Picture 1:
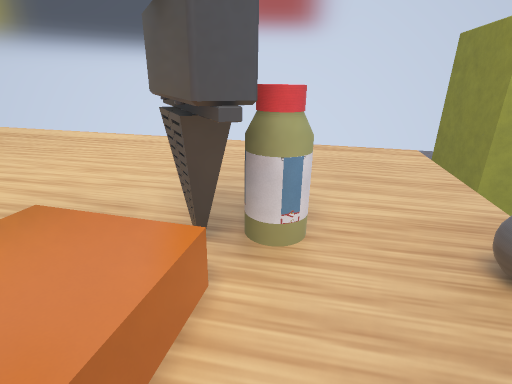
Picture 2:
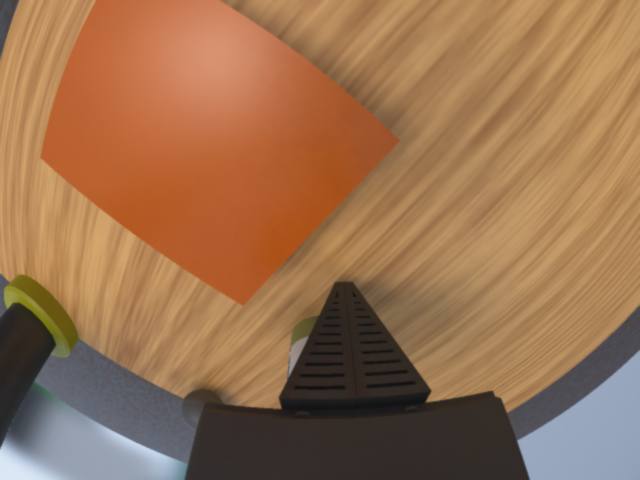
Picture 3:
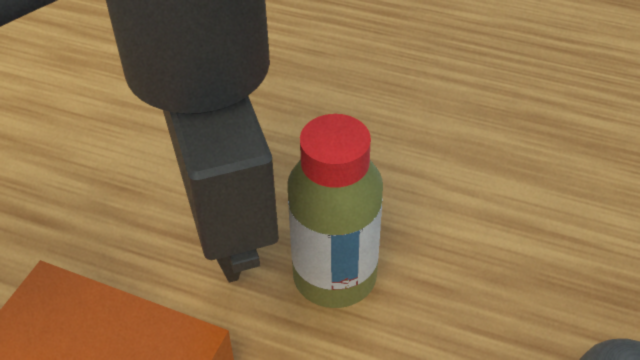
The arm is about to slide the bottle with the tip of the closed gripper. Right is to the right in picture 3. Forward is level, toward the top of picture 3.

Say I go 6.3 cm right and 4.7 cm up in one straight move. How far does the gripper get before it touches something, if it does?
About 2.5 cm
